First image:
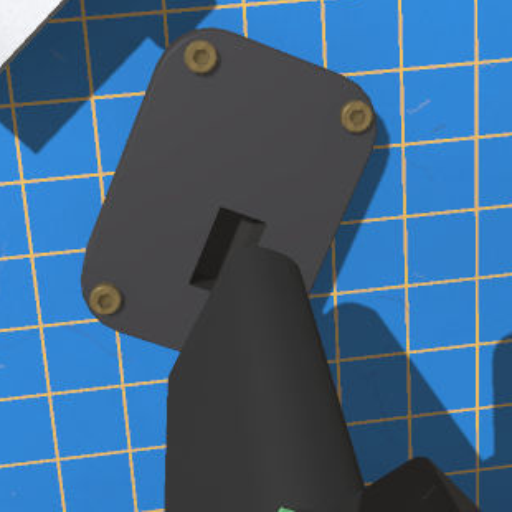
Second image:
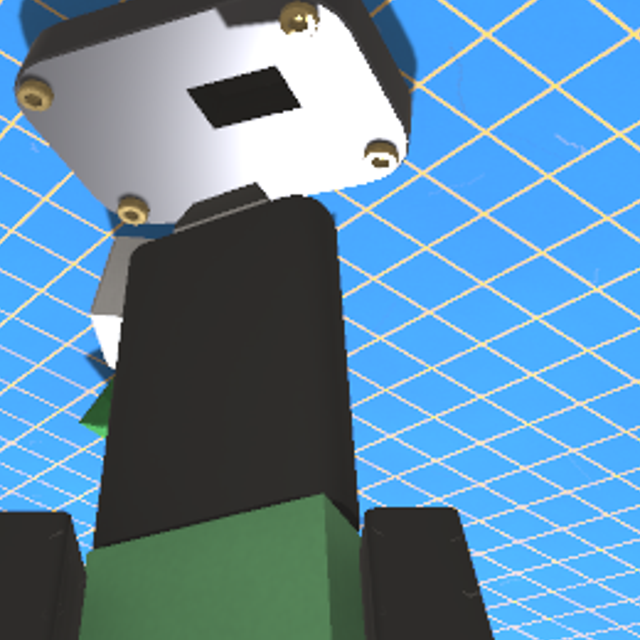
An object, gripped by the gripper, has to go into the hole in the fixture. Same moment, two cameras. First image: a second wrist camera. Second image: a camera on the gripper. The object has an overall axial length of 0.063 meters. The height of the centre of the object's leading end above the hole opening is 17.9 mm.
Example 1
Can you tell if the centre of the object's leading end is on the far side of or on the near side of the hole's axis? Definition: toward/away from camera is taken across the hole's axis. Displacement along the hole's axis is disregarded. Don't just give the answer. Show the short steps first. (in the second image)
The second image: tip at [232, 204], hole at [243, 98]
The first image: tip at [229, 301], hole at [227, 253]
Let g be the gap along the axis, d the offset away from the second image's camera, and s the offset to the right in the second image
s ≈ 1.9 mm
In the second image it looks 13.8 mm out along the axis: 0.72 g + 0.7 d - 0.01 s = 13.8
In the first image it looks 6.3 mm out along the axis: 0.4 g - 0.9 d + 0.19 s = 6.3
Solving: g = 17.9 mm, d = 1.3 mm
So: far side
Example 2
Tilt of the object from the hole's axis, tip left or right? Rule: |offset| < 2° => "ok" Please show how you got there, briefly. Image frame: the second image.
Tip at [232, 204]
50 mm back along its center line: [221, 606]
If it were straight, that would be at [136, 614]
The difference has a component of 79.4 px right
At about 10.78 px/mm, that's 79.4 / 10.78 = 7.4 mm
Its rear end leans asin(7.4 / 50) = 9° that way, so its tip points left
So: left
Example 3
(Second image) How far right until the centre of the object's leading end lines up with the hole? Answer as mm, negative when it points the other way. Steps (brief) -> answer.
Tip at [232, 204], hole at [243, 98]
Gap along the axis ≈ 17.9 mm
Pushed straight in, it lands at [255, 108]
Its miss has a component of 13.3 px right
Scale that way ≈ 6.99 px/mm
Offset = 13.3 / 6.99 = 1.9 mm
So: -1.9
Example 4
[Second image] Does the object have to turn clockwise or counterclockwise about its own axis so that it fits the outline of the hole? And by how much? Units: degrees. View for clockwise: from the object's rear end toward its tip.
counterclockwise, 1°
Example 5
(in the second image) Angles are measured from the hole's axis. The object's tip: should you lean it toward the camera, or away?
toward
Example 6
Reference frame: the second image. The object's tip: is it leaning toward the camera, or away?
away
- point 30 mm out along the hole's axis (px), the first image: [261, 345]
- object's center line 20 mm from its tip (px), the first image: [240, 405]
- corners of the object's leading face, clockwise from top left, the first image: [226, 269], [258, 281], [231, 331], [200, 320]
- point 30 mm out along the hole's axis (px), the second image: [200, 271]
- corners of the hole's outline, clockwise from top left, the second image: [185, 89], [276, 65], [302, 107], [214, 129]
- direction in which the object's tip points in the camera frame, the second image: [-0.01, -0.63, 0.77]
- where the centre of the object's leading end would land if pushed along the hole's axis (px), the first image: [214, 253]
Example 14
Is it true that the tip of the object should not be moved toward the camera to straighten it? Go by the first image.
Yes
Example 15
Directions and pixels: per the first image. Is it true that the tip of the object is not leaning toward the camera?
No
